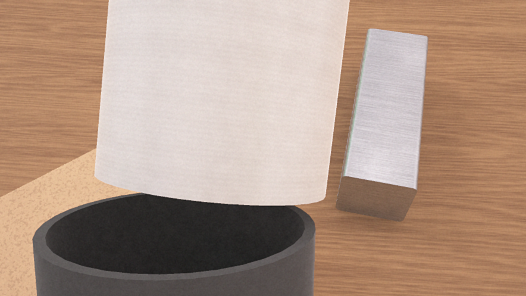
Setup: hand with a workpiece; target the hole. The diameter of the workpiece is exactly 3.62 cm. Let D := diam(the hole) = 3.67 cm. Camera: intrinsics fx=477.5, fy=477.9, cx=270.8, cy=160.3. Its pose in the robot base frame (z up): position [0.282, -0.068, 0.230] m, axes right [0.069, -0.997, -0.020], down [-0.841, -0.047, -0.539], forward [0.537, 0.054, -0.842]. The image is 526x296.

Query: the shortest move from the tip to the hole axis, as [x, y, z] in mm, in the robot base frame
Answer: [-5.0, 3.5, 5.2]
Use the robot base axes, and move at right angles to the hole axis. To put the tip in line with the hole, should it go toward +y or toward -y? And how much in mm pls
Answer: +y, 4 mm
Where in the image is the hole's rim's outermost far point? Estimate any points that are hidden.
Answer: [184, 191]
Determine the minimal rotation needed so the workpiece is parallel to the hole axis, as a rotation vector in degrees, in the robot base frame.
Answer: [-4, -6, 4]
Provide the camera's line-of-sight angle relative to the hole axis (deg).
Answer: 72°
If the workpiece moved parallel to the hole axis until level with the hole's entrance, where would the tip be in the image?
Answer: [213, 209]
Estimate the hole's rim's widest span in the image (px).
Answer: 260 px
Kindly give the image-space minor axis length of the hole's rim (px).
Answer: 82 px
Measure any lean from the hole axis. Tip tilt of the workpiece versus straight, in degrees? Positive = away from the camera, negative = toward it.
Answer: -5°
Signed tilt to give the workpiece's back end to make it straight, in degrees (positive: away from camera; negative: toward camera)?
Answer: -5°
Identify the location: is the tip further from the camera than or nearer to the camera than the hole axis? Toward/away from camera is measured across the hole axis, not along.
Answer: further
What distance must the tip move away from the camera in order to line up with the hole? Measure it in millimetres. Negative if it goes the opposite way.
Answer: -6
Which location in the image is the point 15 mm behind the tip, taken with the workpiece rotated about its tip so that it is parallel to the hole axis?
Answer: [212, 88]
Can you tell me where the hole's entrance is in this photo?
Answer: [181, 222]
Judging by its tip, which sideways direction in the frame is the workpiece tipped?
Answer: Left
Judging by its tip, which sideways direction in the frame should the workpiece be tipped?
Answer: Right
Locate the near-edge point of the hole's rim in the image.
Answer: [176, 273]
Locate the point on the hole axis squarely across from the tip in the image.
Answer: [180, 192]
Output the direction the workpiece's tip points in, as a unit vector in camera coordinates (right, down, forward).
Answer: [-0.11, 0.99, 0.08]
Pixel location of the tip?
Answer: [213, 182]
